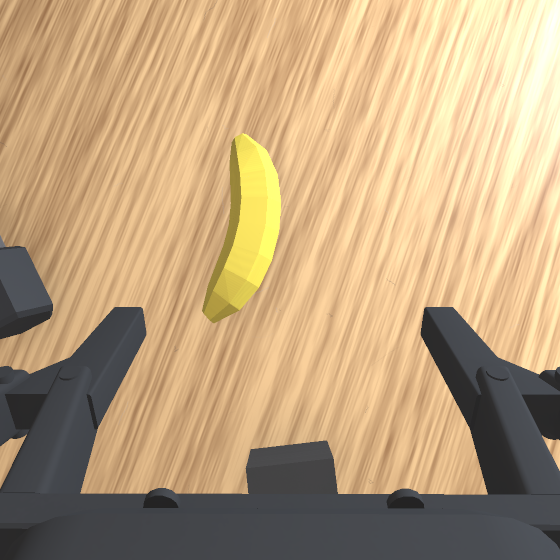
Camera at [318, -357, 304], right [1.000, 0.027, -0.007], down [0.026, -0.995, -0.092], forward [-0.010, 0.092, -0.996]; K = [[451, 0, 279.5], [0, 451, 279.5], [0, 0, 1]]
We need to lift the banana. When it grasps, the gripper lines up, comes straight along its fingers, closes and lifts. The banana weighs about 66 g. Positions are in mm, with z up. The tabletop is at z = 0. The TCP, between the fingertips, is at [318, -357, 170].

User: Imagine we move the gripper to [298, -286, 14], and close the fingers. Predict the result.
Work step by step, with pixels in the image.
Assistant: Open fingertips: [193, 212] and [318, 211]
Their height above the table: 14 mm
Way in: clear.
The fingers overlap it by 20 mm from their tips.
Width at the pads: 32 mm
Once gripped, the pads press on it about 5° from head-on.
Weight: about 66 g
Center of mass: [246, 227]
The pads can hold that.
Answer: It's held firmly, and lifts cleanly.

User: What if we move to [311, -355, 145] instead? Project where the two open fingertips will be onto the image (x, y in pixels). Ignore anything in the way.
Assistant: [146, 315] and [380, 315]

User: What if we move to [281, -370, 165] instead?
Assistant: [26, 360] and [296, 360]

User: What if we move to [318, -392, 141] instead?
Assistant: [164, 420] and [396, 420]

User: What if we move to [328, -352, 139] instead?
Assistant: [200, 308] and [425, 308]
